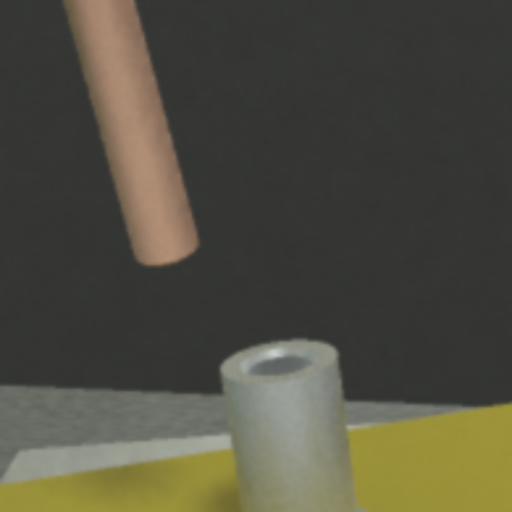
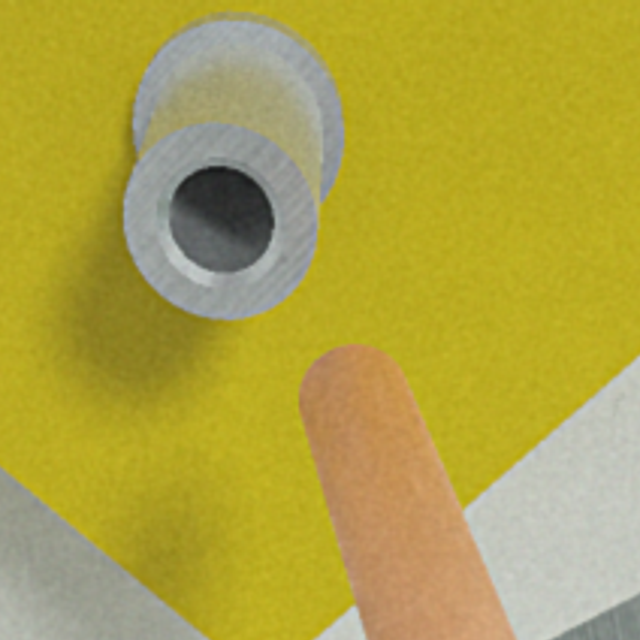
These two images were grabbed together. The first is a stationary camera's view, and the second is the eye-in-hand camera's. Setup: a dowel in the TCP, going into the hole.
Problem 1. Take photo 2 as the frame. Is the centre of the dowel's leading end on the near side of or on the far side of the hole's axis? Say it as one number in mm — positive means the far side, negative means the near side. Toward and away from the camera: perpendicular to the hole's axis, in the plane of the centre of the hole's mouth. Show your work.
Photo 2: tip at (352, 396), hole at (220, 224)
Photo 1: tip at (167, 251), hole at (279, 361)
Let g be the gap along the axis, d the offset away from photo 2's camera, and s the offset to the right in photo 2
s ≈ 12.4 mm
In photo 2 it looks 10.1 mm out along the axis: 0.32 g + 0.94 d - 0.11 s = 10.1
In photo 1 it looks 17.8 mm out along the axis: 0.94 g + 0.27 d - 0.21 s = 17.8
Solving: g = 20.2 mm, d = 5.3 mm
So: 5.3
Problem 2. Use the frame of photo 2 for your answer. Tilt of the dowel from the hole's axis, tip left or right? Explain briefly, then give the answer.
Tip at (352, 396)
30 mm back along its center line: (415, 571)
If it were straight, that would be at (349, 575)
The difference has a component of 64.6 px right
At about 14.77 px/mm, that's 64.6 / 14.77 = 4.4 mm
Its back end leans asin(4.4 / 30) = 8° that way, so its tip points left
So: Left
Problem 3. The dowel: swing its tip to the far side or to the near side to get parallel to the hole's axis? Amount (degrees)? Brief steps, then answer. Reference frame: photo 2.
Tip at (352, 396)
30 mm back along its center line: (415, 571)
If it were straight, that would be at (349, 575)
The difference has a component of 10.1 px to the near side
At about 13.24 px/mm, that's 10.1 / 13.24 = 0.8 mm
Its back end leans asin(0.8 / 30) = 2° that way, so its tip points to the far side
So: 2° to the near side
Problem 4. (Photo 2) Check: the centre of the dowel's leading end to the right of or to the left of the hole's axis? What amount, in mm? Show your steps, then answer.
Tip at (352, 396), hole at (220, 224)
Gap along the axis ≈ 20.2 mm
Pushed straight in, it lands at (354, 306)
Its miss has a component of 141.4 px right
Scale that way ≈ 11.37 px/mm
Offset = 141.4 / 11.37 = 12.4 mm
So: 12.4 mm right
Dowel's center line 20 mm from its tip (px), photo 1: (132, 124)
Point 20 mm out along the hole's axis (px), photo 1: (260, 232)
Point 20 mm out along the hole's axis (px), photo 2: (203, 307)
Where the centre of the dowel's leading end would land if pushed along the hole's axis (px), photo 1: (187, 383)
